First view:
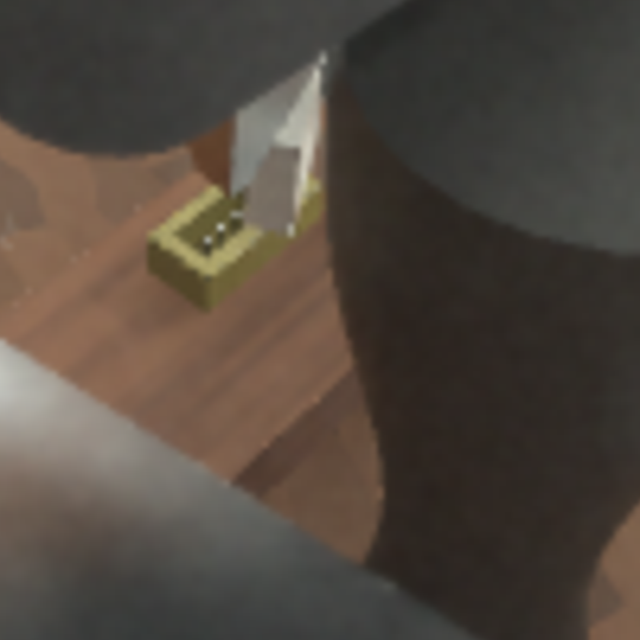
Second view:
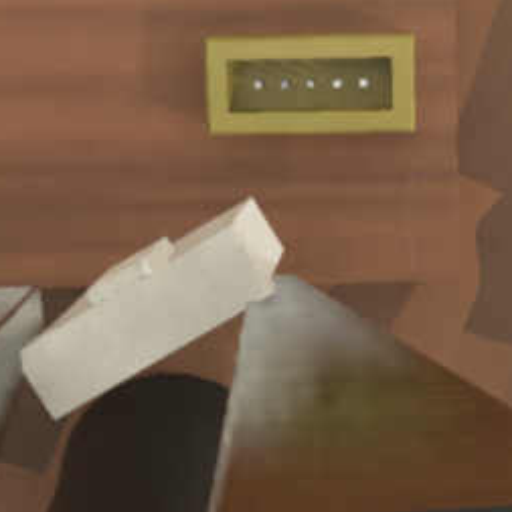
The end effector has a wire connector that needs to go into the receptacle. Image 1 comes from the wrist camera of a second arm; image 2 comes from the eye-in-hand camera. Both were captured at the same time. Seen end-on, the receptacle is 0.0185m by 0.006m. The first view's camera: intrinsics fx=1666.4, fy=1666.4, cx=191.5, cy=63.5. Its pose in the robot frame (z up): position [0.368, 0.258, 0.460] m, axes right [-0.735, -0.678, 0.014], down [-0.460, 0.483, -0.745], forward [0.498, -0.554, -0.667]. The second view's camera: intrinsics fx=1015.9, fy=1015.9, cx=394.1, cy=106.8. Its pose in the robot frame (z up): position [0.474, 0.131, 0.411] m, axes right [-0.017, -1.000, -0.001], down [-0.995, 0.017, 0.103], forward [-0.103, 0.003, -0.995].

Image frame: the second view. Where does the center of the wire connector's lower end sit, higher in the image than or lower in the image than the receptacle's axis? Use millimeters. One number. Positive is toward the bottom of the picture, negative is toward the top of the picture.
15.0

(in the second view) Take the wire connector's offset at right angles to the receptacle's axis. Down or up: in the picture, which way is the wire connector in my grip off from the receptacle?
down

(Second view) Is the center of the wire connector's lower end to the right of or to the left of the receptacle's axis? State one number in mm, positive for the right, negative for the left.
-9.5

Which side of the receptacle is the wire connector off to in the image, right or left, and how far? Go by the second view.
Left, 9.5 mm

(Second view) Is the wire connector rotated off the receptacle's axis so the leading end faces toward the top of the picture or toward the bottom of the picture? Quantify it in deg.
0°

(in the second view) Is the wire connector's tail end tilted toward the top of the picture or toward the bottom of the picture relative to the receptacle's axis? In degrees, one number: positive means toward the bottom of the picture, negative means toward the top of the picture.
0

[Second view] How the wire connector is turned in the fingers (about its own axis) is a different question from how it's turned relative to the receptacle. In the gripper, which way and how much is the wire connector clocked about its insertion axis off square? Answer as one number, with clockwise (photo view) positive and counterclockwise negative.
-29°

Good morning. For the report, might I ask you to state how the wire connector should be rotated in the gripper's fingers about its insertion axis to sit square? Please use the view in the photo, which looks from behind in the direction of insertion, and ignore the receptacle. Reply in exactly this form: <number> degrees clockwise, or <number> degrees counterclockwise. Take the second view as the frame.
29 degrees clockwise

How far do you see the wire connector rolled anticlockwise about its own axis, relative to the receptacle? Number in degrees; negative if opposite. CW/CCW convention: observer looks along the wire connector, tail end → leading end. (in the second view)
30
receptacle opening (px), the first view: (236, 208)
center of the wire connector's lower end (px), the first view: (282, 175)
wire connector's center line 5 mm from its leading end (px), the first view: (285, 145)
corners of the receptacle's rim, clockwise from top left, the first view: (172, 234), (265, 161), (298, 183), (206, 258)
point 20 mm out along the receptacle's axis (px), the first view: (241, 98)
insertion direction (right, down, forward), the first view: [-0.01, 0.74, 0.67]
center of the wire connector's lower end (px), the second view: (182, 272)
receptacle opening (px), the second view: (309, 85)
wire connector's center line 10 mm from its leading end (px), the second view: (156, 305)
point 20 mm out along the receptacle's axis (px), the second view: (291, 102)
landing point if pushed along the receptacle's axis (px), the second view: (226, 216)
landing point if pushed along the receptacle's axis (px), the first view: (273, 309)
